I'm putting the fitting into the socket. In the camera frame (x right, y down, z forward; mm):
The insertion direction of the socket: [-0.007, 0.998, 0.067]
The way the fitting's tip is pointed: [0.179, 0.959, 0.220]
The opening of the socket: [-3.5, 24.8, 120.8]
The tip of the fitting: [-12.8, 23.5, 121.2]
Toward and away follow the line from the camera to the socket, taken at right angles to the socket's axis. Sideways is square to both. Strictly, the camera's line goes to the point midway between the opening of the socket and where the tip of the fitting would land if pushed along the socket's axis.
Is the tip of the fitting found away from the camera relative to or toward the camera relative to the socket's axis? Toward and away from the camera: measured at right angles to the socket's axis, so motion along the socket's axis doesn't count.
away

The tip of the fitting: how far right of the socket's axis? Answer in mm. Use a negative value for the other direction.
-9.2

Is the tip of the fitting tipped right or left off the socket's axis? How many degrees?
right, 11 degrees

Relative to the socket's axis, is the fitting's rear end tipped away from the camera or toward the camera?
toward
